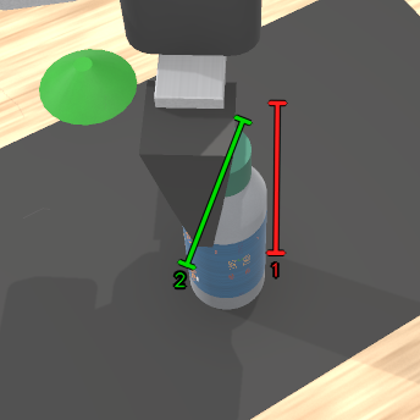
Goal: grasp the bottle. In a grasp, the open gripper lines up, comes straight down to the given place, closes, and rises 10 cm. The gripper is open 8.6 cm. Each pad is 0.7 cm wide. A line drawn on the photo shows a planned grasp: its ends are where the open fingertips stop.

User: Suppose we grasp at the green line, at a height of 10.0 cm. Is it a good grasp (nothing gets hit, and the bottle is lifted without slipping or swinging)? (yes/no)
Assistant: yes
